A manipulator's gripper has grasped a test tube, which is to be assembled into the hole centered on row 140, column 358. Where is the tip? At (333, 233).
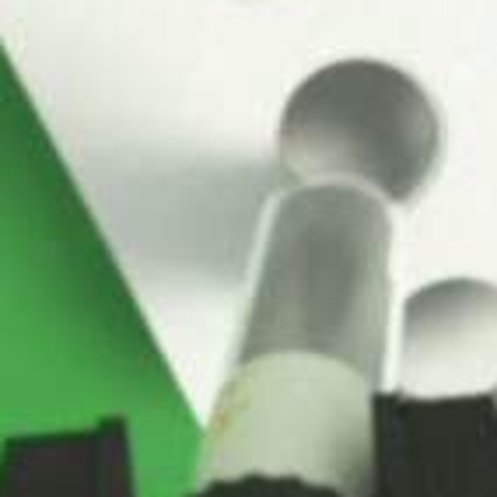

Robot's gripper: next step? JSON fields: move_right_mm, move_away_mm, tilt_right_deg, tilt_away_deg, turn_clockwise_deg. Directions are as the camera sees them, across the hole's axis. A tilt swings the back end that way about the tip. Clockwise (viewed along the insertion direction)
{"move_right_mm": 3.3, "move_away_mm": -6.6, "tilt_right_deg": 9, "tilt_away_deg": -7, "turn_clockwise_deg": 0}

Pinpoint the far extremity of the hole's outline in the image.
(373, 216)

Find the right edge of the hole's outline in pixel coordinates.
(437, 123)

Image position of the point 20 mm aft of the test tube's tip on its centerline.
(311, 358)

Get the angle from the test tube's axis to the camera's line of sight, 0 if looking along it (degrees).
26°

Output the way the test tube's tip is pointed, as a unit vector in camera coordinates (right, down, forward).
[0.07, -0.49, 0.87]

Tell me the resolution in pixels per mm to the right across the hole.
13.0

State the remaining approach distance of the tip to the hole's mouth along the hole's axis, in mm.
Hard to tell when looking along the axis: roughly 0 to 11 mm. A side view would help.
